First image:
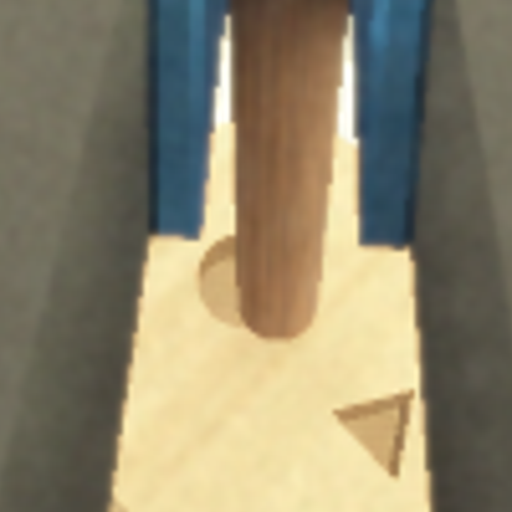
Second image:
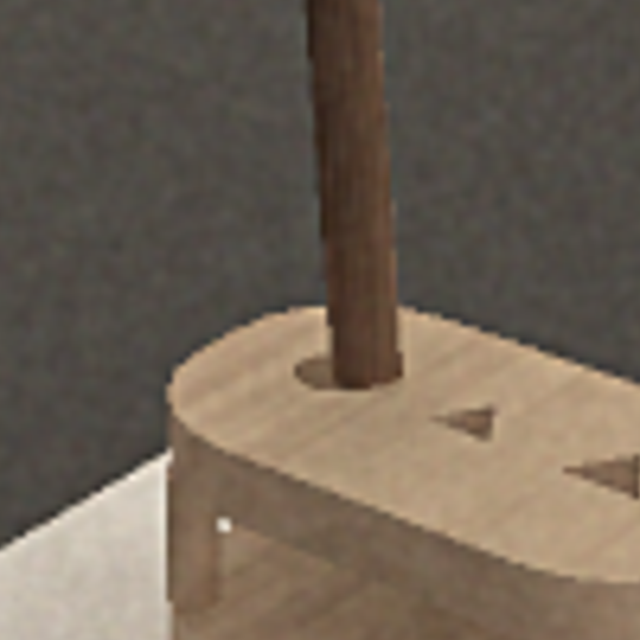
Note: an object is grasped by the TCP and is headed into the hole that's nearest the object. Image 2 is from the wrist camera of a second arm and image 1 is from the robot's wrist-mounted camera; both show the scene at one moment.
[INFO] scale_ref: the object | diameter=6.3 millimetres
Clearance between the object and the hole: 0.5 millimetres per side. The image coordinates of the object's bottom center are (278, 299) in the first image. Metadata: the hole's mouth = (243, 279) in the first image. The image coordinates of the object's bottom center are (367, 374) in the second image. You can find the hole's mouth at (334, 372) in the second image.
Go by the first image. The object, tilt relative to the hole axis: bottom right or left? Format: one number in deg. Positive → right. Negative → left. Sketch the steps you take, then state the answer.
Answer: Bottom at (278, 299)
30 mm back along its center line: (284, 137)
If it were straight, that would be at (319, 171)
The difference has a component of 34.2 px left
At about 16.49 px/mm, that's 34.2 / 16.49 = 2.1 mm
Its rear end leans asin(2.1 / 30) = 4° that way, so its bottom points right
Answer: 4
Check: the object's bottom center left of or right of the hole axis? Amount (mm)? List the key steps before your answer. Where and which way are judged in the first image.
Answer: Bottom at (278, 299), hole at (243, 279)
Gap along the axis ≈ 0.5 mm
Pushed straight in, it lands at (277, 301)
Its miss has a component of 34.3 px right
Scale that way ≈ 12.81 px/mm
Offset = 34.3 / 12.81 = 2.7 mm
Answer: right, 2.7 mm
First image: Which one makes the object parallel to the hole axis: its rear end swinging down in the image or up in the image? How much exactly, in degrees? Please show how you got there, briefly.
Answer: Bottom at (278, 299)
30 mm back along its center line: (284, 137)
If it were straight, that would be at (319, 171)
The difference has a component of 34.3 px up in the image
At about 16.12 px/mm, that's 34.3 / 16.12 = 2.1 mm
Its rear end leans asin(2.1 / 30) = 4° that way, so its bottom points down in the image
Answer: down, 4°
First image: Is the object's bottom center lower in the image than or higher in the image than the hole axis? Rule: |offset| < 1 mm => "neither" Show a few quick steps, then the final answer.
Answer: Bottom at (278, 299), hole at (243, 279)
Gap along the axis ≈ 0.5 mm
Pushed straight in, it lands at (277, 301)
Its miss has a component of 20.8 px down in the image
Scale that way ≈ 13.17 px/mm
Offset = 20.8 / 13.17 = 1.6 mm
Answer: lower
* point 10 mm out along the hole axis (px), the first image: (251, 242)
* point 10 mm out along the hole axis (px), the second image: (336, 272)
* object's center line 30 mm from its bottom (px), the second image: (345, 57)
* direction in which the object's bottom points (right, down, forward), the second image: [0.12, 0.91, 0.40]
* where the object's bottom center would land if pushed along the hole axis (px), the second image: (367, 379)
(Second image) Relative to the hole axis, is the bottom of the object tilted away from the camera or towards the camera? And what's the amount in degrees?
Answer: towards, 3°
